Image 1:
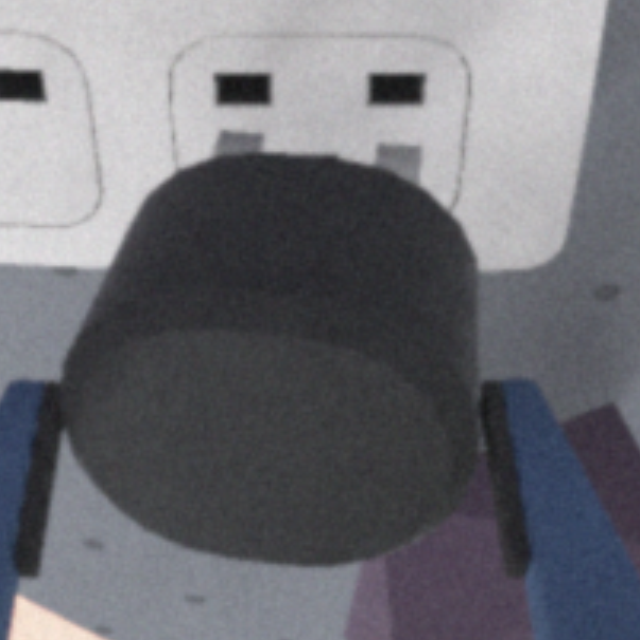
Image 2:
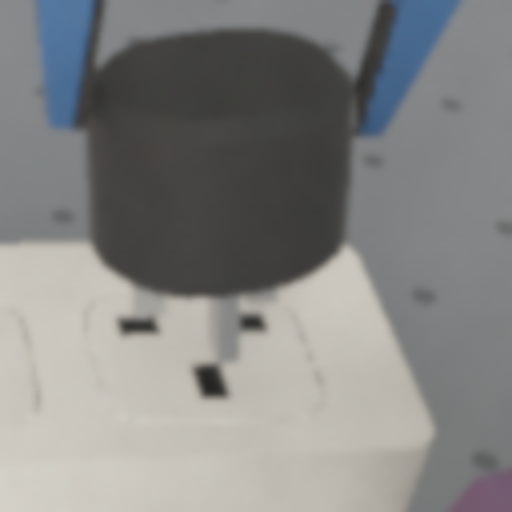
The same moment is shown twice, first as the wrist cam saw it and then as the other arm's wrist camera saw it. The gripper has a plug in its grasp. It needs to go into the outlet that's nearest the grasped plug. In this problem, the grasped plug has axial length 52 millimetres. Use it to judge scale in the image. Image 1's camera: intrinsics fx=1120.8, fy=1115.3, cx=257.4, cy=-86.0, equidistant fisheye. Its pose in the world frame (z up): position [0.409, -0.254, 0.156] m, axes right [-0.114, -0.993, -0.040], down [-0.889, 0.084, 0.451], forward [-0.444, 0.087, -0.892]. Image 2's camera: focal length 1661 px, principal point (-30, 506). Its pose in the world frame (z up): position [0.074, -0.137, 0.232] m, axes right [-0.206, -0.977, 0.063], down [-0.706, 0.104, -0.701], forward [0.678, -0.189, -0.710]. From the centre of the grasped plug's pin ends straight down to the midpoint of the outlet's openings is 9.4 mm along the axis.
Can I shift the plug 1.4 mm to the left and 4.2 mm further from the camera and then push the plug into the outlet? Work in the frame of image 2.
Not yet. Tilt the plug's tail end 10° to the right and 6° nearer to the camera, pivoting on its tip. Then make that move, and push it straight in.
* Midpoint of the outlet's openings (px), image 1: (319, 141)
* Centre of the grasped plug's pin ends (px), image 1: (318, 205)
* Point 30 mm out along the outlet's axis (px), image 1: (320, 285)
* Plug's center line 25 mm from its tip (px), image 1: (294, 311)
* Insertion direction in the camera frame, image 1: [0.04, -0.45, 0.89]
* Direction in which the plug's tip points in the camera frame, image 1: [0.16, -0.31, 0.94]
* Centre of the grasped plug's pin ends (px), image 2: (214, 332)
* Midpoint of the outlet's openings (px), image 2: (202, 355)
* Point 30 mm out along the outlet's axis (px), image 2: (228, 228)
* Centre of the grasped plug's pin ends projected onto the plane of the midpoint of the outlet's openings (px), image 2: (206, 370)
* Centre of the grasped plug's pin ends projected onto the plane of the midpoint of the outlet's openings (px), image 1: (318, 164)

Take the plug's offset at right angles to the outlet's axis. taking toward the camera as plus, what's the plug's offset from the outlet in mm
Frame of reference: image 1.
-4.4 mm
